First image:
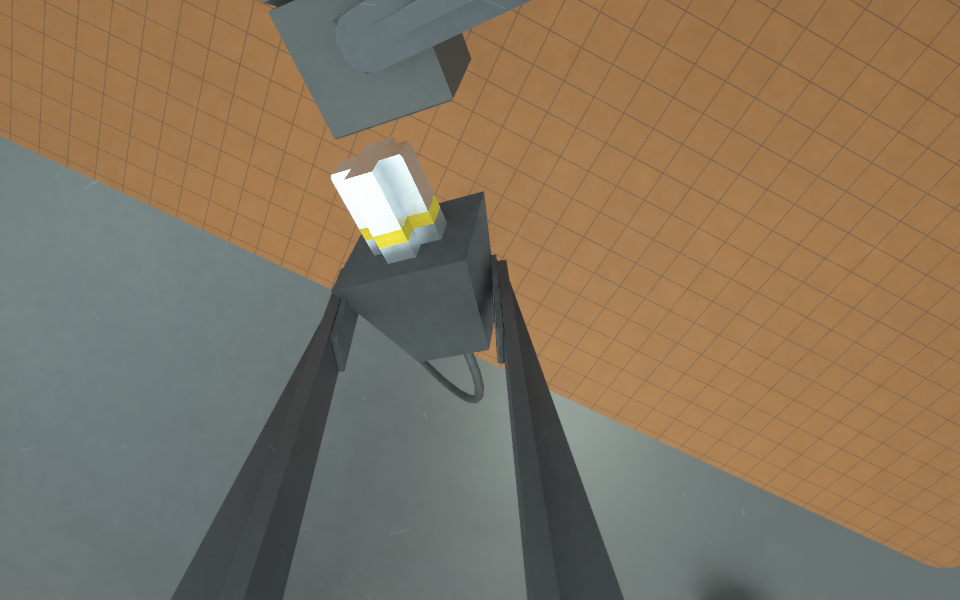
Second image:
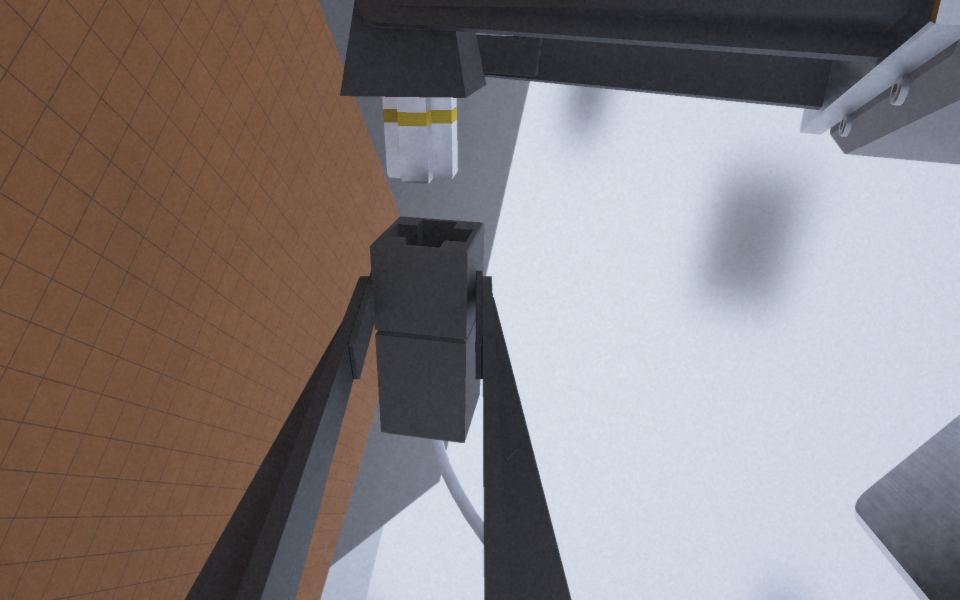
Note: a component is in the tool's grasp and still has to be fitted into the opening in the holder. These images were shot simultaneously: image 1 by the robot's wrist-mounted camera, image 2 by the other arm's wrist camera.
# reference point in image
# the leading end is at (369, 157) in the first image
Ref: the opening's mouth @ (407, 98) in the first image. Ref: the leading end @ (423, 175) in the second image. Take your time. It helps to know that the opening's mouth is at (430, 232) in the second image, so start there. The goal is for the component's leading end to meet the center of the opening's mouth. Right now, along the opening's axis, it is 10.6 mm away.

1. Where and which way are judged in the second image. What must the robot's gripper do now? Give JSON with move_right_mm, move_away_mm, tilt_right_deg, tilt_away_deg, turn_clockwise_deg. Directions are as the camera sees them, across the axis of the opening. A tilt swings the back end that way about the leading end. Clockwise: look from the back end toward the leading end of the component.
{"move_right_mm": 1.7, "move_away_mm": -16.6, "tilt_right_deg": 1, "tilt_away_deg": 0, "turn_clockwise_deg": 2}
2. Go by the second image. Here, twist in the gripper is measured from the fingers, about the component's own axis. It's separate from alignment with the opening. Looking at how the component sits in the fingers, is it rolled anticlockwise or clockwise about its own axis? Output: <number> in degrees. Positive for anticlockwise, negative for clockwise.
10.2
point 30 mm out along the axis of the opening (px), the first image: (463, 227)
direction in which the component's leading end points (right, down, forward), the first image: [-0.35, -0.75, -0.56]
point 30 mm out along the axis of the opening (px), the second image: (428, 109)
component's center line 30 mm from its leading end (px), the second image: (418, 56)
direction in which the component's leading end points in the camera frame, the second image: [0.00, 0.91, 0.42]
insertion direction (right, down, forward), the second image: [-0.02, 0.90, 0.43]
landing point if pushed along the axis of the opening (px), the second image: (423, 213)
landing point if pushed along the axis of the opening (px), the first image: (346, 112)
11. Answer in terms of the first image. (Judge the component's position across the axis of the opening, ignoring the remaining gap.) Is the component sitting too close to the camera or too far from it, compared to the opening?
Too far
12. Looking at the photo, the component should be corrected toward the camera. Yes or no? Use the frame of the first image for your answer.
Yes
